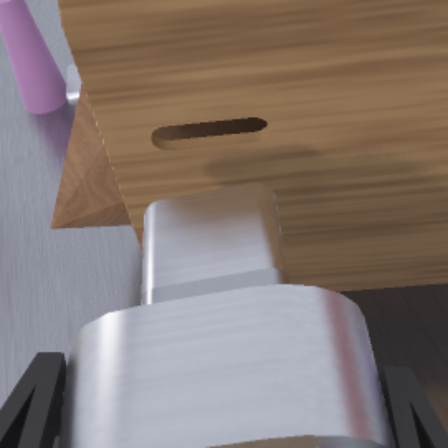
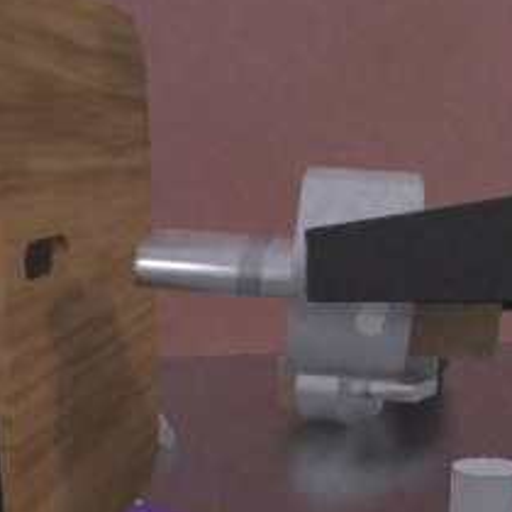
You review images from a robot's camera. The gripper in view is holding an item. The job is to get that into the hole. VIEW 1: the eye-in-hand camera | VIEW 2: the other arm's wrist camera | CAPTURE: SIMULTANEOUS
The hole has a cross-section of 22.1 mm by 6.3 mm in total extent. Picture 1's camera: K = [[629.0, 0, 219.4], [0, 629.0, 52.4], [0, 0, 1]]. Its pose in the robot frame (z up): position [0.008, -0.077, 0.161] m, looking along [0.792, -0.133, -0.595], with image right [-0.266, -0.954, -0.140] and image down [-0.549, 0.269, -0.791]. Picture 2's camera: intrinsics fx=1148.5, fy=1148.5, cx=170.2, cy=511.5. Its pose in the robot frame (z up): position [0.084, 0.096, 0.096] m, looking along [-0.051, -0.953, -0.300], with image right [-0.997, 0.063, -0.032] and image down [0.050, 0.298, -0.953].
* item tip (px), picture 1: (209, 201)
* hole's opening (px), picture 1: (210, 134)
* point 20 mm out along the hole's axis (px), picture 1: (208, 223)
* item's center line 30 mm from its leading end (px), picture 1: (220, 397)
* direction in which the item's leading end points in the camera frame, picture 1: [-0.06, -0.66, 0.75]
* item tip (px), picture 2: (146, 256)
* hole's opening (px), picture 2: (48, 258)
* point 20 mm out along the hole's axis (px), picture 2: (173, 256)
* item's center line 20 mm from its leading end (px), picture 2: (277, 266)
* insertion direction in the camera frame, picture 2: [-0.98, -0.03, 0.21]
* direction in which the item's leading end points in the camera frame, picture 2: [-0.99, -0.10, 0.13]
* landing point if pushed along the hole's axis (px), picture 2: (48, 257)
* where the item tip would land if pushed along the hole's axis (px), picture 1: (210, 134)
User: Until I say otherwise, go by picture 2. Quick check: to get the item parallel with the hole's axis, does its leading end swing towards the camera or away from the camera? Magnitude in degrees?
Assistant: away, 3.5°
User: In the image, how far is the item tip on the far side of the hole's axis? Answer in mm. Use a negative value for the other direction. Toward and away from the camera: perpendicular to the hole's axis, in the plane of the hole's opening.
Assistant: 0.0
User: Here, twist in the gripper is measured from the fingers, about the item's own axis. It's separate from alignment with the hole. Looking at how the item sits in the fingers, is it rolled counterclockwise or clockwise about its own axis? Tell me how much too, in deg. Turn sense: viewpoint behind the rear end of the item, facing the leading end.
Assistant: counterclockwise, 13.2°
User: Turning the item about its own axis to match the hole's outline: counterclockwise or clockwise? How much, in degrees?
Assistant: clockwise, 4.7°
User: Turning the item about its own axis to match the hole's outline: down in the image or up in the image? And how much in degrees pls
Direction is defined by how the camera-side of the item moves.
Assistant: up, 4.7°
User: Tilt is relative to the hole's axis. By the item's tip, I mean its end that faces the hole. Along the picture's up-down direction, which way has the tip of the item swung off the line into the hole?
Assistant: Upward
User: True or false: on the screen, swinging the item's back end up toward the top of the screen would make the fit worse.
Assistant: False
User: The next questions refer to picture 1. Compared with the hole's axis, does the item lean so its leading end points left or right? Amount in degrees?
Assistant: left, 3.8°
